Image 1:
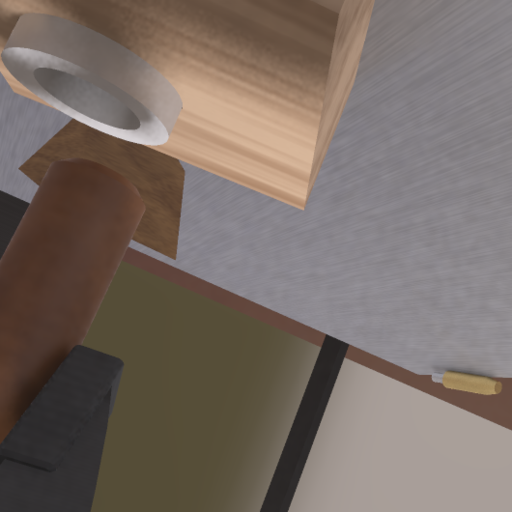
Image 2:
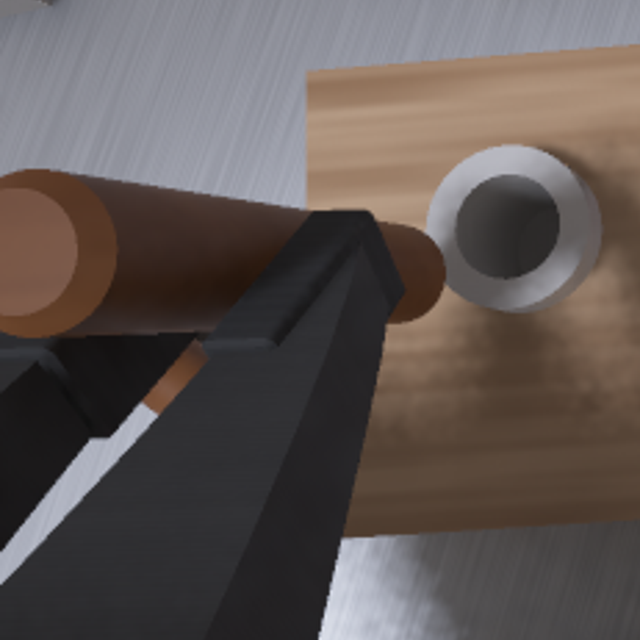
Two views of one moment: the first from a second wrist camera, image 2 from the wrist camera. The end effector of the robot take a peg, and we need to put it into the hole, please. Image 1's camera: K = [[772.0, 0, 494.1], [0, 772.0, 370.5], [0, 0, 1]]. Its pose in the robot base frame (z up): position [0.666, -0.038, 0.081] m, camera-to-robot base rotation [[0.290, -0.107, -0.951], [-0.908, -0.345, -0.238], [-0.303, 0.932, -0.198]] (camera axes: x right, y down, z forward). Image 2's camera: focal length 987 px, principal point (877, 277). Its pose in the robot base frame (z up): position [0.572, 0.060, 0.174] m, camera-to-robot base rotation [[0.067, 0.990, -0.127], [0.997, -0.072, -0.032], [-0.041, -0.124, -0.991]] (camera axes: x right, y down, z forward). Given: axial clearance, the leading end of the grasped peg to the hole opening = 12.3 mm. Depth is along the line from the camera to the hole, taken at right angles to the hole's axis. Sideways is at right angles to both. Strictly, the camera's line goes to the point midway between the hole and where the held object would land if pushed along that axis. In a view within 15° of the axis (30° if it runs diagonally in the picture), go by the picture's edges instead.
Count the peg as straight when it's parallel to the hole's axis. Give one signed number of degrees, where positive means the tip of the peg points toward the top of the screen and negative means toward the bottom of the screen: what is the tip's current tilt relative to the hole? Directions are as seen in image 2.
5.2
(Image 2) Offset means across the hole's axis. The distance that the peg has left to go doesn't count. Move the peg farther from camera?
No
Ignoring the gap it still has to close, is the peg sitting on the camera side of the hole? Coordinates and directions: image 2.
No
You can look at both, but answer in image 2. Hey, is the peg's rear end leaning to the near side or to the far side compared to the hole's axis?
Near side
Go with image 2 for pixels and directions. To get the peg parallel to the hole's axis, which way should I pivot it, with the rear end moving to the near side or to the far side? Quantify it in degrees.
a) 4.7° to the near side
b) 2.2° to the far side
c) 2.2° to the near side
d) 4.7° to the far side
b
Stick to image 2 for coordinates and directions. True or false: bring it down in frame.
False
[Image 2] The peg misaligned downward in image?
Yes
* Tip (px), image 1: (104, 178)
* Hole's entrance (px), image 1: (88, 100)
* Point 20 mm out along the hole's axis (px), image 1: (31, 220)
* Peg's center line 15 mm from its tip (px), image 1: (56, 273)
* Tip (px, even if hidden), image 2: (403, 274)
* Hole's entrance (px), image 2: (507, 226)
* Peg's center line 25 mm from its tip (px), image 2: (280, 267)
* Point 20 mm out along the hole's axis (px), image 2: (439, 197)
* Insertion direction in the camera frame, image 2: [0.04, 0.12, 0.99]
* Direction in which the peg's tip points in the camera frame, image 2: [0.03, 0.03, 1.00]
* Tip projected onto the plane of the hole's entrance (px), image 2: (448, 285)
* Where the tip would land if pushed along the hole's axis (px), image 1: (138, 102)
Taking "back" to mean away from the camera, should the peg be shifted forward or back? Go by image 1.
back
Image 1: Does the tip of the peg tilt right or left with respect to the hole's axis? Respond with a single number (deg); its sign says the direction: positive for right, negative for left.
1.7
